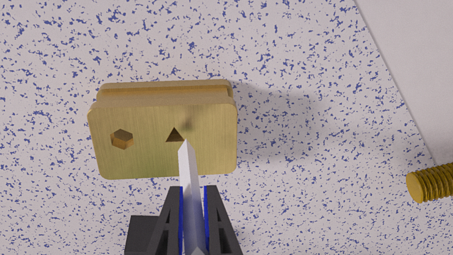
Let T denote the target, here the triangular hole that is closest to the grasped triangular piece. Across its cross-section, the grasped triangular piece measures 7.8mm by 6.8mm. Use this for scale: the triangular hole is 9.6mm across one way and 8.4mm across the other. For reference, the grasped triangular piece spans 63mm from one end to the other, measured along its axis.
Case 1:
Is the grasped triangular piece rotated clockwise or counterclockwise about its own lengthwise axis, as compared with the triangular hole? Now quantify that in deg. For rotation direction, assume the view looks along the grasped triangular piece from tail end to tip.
2.2° clockwise
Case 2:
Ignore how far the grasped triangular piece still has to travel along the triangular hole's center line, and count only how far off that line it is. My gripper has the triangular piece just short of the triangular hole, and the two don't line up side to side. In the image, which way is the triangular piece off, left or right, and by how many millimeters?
Right, 5.5 mm
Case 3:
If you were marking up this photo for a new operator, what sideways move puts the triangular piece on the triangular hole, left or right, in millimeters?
Left, 5.5 mm
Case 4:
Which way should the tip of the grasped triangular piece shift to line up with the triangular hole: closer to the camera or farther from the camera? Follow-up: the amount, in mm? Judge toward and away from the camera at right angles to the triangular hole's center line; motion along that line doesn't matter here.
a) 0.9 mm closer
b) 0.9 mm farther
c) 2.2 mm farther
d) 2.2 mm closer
b
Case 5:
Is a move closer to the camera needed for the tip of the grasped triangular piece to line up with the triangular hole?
no
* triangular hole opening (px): [174, 137]
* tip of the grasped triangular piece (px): [186, 146]
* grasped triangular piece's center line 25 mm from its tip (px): [189, 181]
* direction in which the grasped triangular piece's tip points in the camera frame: [-0.15, -0.51, 0.85]
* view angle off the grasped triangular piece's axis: 34.0°
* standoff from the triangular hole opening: 9.3 mm
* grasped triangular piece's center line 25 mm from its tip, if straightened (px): [185, 181]
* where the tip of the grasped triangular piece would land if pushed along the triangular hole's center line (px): [186, 136]
